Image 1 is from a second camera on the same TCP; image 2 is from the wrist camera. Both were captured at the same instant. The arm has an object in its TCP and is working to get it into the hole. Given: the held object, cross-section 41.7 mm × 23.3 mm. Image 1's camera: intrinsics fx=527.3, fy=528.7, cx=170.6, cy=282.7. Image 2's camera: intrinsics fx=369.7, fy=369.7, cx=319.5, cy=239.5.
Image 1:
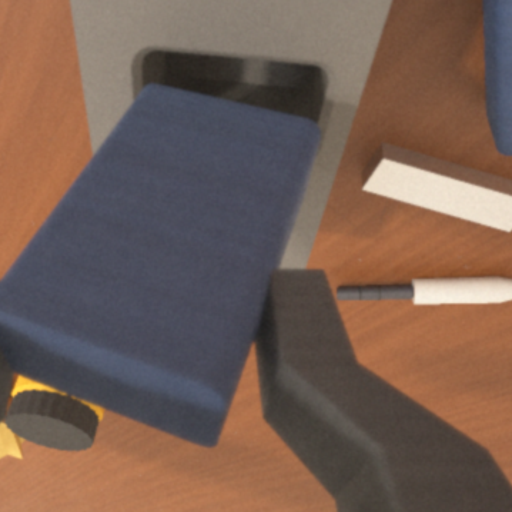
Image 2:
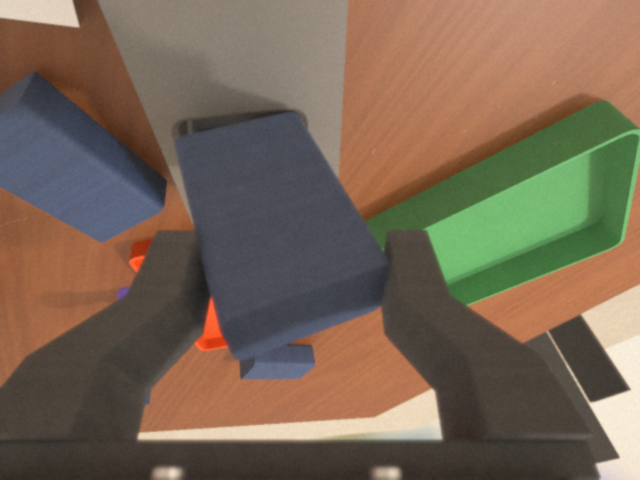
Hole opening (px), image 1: (229, 110)
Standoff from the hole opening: 7.9 mm
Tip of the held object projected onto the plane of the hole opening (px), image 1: (228, 124)

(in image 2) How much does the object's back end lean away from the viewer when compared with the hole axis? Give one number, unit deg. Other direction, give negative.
-1.3

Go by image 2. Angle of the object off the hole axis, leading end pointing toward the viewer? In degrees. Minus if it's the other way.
-1.3

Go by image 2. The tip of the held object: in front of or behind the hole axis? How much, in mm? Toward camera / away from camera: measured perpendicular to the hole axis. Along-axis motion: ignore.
In front, 3.9 mm

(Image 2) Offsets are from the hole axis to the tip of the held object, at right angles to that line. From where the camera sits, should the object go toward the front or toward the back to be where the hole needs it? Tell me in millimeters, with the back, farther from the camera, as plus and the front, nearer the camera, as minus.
+3.9 mm
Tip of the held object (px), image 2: (243, 152)
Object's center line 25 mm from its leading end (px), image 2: (264, 202)

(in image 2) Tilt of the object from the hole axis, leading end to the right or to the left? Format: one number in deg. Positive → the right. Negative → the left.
-11.6

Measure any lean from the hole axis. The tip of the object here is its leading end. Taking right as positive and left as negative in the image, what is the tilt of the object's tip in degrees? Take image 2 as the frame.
-11.6°
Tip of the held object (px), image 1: (224, 144)
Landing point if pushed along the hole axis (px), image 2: (242, 138)
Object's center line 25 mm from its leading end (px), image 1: (186, 216)
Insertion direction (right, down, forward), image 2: [-0.18, -0.78, 0.60]
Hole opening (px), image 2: (244, 147)
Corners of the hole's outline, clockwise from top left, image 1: (138, 52), (333, 71), (309, 160), (143, 142)
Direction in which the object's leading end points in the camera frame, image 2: [-0.37, -0.73, 0.57]
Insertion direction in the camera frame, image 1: [0.18, -0.78, 0.60]

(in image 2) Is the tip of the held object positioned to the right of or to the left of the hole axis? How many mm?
Left, 0.5 mm
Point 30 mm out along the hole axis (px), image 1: (213, 197)
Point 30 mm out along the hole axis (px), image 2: (250, 207)
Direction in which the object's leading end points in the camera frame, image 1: [0.37, -0.74, 0.56]

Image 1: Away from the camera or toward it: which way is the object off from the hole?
away

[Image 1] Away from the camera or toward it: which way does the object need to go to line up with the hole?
toward
